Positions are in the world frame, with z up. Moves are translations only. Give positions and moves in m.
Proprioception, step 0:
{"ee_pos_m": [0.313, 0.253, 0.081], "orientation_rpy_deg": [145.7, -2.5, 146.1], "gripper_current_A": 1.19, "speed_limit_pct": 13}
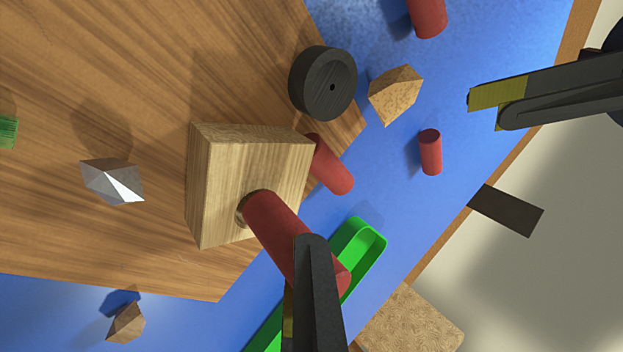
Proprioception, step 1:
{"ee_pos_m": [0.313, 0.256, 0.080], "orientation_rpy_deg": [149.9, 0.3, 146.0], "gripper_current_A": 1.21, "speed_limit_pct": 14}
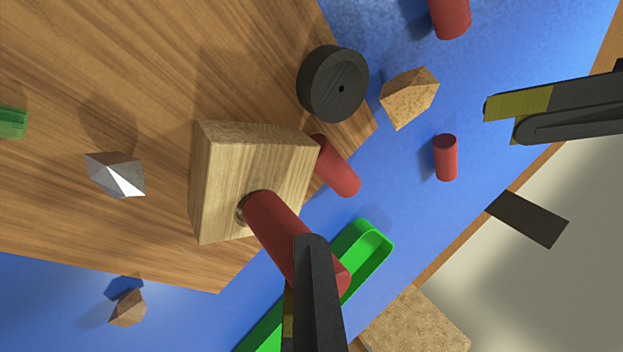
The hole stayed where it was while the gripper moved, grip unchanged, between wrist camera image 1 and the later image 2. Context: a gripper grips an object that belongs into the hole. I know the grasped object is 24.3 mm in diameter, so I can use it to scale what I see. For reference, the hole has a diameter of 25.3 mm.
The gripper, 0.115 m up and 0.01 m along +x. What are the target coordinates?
[0.323, 0.256, 0.195]

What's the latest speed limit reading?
14%

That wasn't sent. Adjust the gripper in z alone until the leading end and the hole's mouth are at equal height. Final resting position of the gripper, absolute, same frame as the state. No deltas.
[0.313, 0.256, 0.076]
